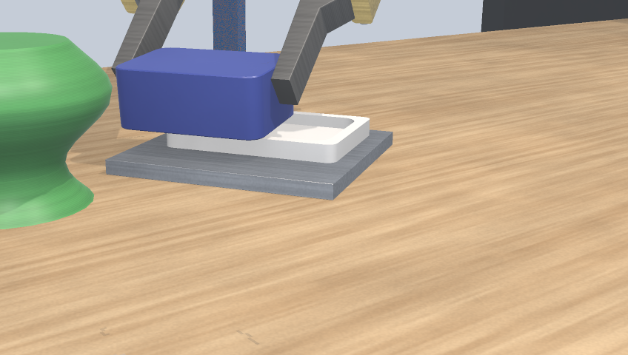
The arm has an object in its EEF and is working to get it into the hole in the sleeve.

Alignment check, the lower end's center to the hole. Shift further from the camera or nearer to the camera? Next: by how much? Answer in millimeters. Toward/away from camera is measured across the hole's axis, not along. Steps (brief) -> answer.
Lower end at [209, 120], hole at [271, 123]
Gap along the axis ≈ 3.0 mm
Pushed straight in, it lands at [209, 128]
Its miss has a component of 4.5 px nearer to the camera
Scale that way ≈ 0.6 px/mm
Offset = 4.5 / 0.6 = 7.5 mm
So: Further, 7.5 mm
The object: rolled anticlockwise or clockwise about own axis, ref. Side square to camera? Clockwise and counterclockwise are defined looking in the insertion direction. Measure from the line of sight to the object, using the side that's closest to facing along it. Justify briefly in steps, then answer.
Across its lower end, its midline runs from [142, 114] to [279, 126]
Square to the camera, that would run from [132, 124] to [284, 116]
So it's rolled about 26° clockwise
So: Clockwise
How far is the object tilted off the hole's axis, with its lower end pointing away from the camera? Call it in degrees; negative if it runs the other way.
+4
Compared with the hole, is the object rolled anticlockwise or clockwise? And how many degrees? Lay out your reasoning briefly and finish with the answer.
Across its lower end, its midline runs from [142, 114] to [279, 126]
Matched to the hole, that would run from [142, 114] to [279, 126]
So it's rolled about 0°
So: 0°
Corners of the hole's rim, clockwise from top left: [178, 127], [224, 107], [358, 118], [326, 141]
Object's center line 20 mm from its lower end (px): [205, 65]
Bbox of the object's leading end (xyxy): [115, 101, 297, 142]
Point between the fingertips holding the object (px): [202, 86]
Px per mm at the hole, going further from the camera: 0.6
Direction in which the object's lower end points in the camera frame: [0.02, 0.94, 0.35]
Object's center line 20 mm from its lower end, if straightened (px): [207, 65]
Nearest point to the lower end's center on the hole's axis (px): [271, 115]
